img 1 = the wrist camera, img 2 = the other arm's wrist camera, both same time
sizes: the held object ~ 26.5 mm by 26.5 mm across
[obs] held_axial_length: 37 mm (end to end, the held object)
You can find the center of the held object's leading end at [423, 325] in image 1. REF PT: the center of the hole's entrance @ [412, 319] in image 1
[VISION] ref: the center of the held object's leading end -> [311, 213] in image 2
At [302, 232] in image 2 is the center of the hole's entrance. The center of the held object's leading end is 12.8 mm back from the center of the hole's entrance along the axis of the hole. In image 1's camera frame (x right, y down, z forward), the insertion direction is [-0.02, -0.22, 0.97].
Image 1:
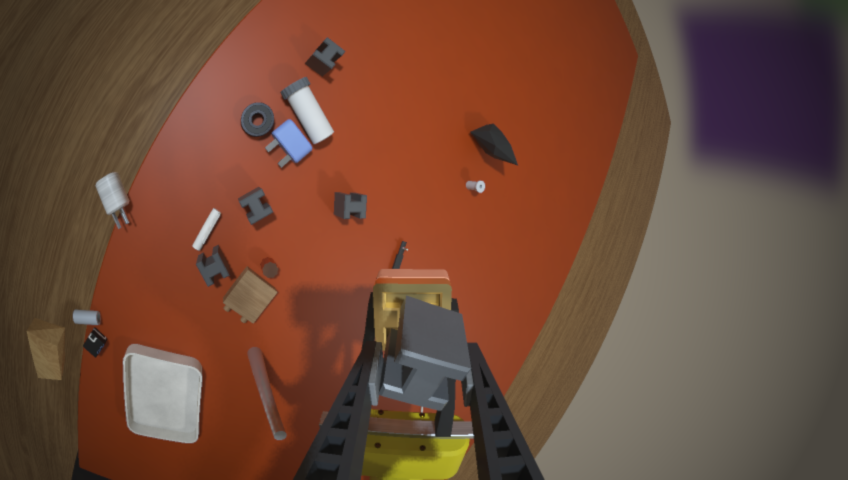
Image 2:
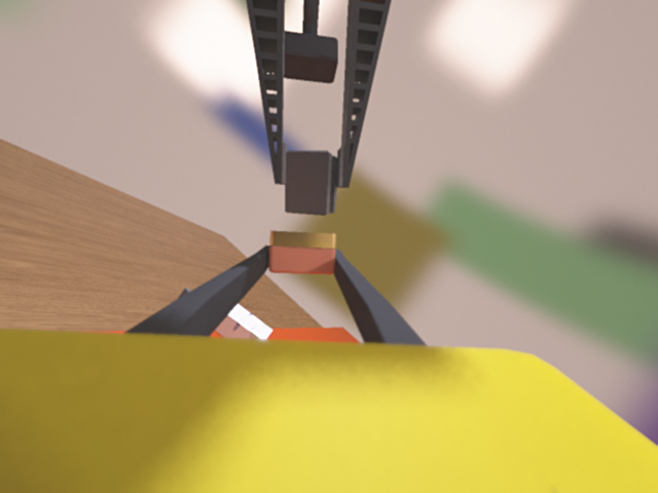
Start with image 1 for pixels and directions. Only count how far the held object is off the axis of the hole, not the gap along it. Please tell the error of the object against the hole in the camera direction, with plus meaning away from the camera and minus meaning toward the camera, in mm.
-3.2 mm

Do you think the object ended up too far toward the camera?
Yes

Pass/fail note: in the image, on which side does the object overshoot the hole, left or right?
Right

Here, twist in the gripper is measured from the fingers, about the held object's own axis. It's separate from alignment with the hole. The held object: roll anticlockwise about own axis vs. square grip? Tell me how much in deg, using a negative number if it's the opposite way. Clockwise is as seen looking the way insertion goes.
-21

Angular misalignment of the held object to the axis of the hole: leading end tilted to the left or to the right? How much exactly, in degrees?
right, 1 degree

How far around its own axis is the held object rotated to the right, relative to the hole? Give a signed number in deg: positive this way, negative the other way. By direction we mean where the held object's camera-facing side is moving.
21

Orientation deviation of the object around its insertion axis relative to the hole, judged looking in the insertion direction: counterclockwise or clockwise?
clockwise

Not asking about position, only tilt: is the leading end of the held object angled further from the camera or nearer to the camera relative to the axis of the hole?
nearer

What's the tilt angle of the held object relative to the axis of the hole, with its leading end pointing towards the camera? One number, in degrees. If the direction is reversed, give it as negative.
9
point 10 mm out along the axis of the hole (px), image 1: [411, 328]
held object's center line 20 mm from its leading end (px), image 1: [423, 354]
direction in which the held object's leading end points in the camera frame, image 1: [0.00, -0.37, 0.93]
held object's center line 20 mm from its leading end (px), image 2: [312, 181]
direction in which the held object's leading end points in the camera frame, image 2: [-0.05, 0.98, 0.20]
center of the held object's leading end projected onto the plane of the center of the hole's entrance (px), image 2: [310, 232]
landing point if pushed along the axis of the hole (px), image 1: [422, 313]

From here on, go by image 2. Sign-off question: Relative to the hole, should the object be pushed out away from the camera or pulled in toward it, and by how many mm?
In toward the camera, 3.6 mm

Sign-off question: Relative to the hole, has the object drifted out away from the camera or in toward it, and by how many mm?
Out away from the camera, 3.6 mm
